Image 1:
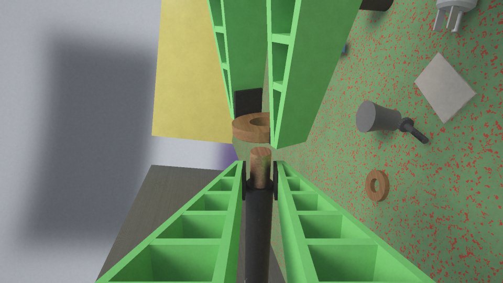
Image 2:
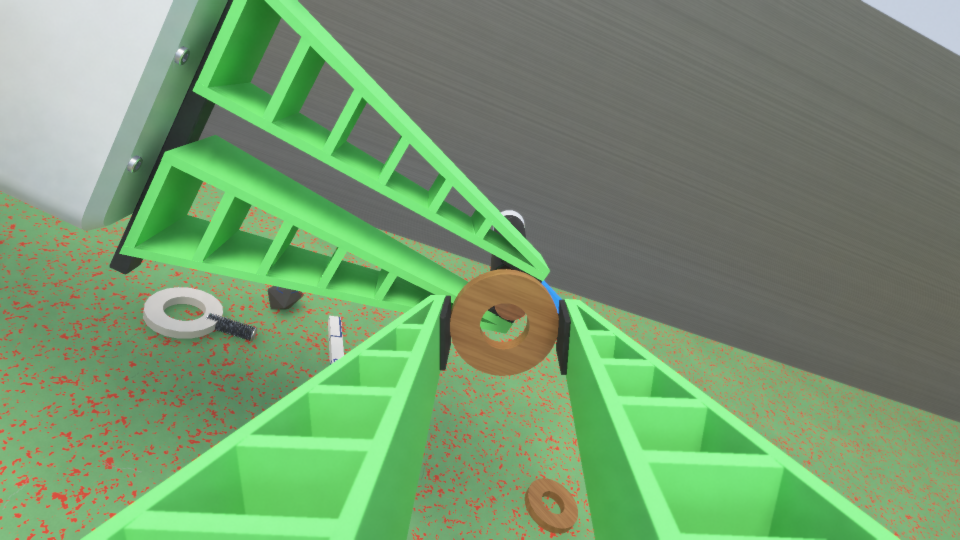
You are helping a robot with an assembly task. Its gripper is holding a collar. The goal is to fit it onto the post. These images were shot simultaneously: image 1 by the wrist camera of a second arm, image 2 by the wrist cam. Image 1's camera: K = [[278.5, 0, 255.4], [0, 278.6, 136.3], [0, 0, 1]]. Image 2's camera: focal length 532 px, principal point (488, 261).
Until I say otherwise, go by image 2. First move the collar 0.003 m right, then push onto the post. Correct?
Not yet. Tilt the collar's rear end 5° left, pivoting on its leading end. Then make that move, and push it straight on.
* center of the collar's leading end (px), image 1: (264, 131)
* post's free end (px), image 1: (260, 151)
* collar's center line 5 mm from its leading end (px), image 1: (264, 122)
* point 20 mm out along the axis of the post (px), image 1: (262, 117)
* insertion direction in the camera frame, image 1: [-0.02, 0.91, 0.41]
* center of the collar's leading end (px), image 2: (503, 319)
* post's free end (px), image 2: (511, 304)
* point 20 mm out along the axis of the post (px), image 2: (512, 329)
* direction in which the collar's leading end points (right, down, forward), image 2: [-0.05, -0.28, 0.96]
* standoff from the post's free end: 0.013 m
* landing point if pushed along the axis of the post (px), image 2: (503, 304)
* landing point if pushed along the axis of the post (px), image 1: (263, 153)
